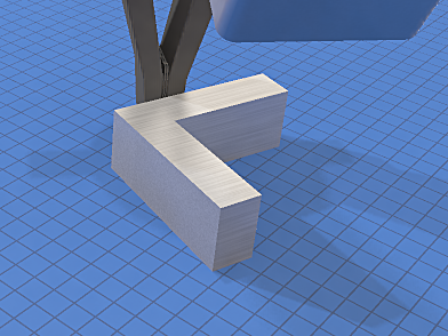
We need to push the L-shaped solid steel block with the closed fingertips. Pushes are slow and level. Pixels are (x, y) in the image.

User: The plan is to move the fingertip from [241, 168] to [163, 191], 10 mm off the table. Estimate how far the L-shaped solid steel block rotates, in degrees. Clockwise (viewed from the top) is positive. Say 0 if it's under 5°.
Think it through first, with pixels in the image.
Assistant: In the image, it goes mostly left.
The center of mass is at [197, 154]. Projected to the push's height, it's at [196, 161].
The push's line passes below the center of mass.
Pushing left, below the center of mass, turns it clockwise.
Answer: 21
